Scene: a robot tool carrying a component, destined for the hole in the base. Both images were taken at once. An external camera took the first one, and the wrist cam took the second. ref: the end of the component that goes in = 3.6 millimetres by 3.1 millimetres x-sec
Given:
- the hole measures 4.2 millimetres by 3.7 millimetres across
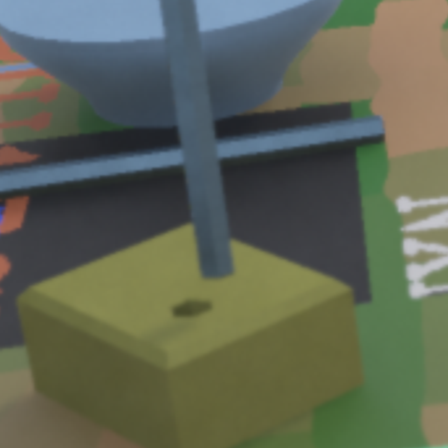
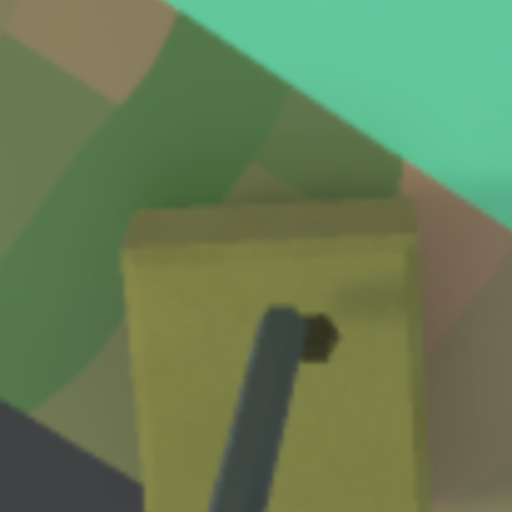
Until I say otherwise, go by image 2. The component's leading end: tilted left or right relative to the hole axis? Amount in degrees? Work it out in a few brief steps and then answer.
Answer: Leading end at (282,323)
20 mm back along its center line: (251,451)
If it were straight, that would be at (272,423)
The difference has a component of 19.0 px left
At about 15.73 px/mm, that's 19.0 / 15.73 = 1.2 mm
Its back end leans asin(1.2 / 20) = 3° that way, so its leading end points right
So: right, 3 degrees
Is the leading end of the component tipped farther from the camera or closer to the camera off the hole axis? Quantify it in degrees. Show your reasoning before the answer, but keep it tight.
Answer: Leading end at (282,323)
20 mm back along its center line: (251,451)
If it were straight, that would be at (272,423)
The difference has a component of 30.6 px farther from the camera
At about 14.58 px/mm, that's 30.6 / 14.58 = 2.1 mm
Its back end leans asin(2.1 / 20) = 6° that way, so its leading end points closer to the camera
So: closer, 6 degrees
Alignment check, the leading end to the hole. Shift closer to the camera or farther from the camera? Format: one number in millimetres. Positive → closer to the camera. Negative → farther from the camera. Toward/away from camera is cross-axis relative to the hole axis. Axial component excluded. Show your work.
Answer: Image 2: leading end at (282,323), hole at (313,338)
Image 1: leading end at (217,274), hole at (191,308)
Let g be the gap along the axis, d the offset away from image 2's camera, and s the offset to the right in image 2
s ≈ -2.3 mm
In image 2 it looks -1.0 mm out along the axis: 0.33 g + 0.95 d + 0.02 s = -1.0
In image 1 it looks 2.7 mm out along the axis: 0.92 g + 0.37 d - 0.16 s = 2.7
Solving: g = 3.4 mm, d = -2.2 mm
So: -2.2
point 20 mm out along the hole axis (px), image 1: (157,109)
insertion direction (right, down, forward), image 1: [0.09, 0.91, 0.41]
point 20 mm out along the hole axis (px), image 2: (307,437)
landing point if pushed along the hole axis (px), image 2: (284,308)
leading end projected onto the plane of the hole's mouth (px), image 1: (222,307)
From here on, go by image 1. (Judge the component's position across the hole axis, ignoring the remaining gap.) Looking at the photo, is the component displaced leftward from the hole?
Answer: No
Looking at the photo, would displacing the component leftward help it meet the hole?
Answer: Yes
